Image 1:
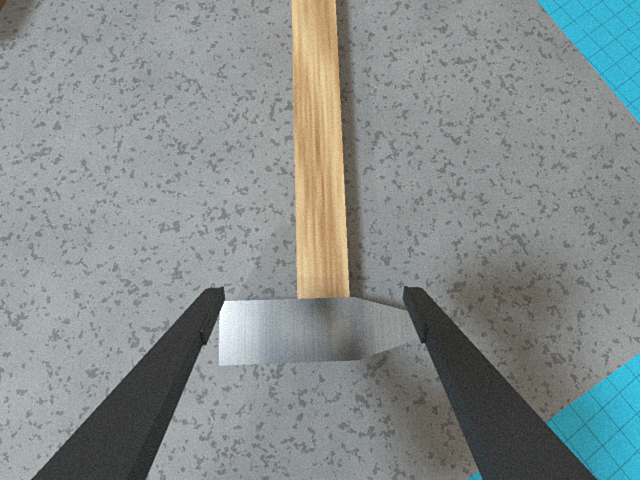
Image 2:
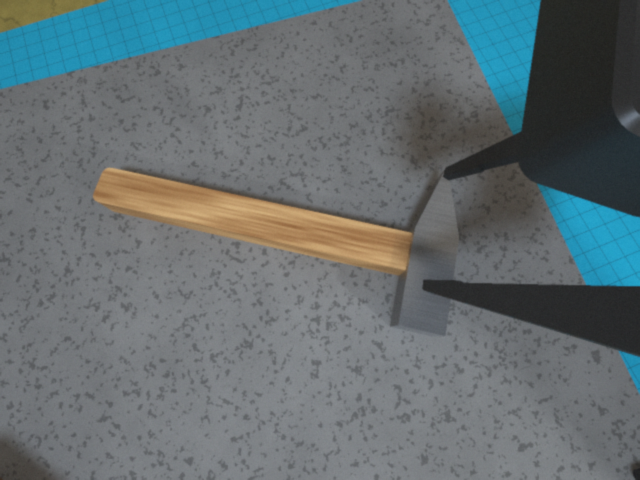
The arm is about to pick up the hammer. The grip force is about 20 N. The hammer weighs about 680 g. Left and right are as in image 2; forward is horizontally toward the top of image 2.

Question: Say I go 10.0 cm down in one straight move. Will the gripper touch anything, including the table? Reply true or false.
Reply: true
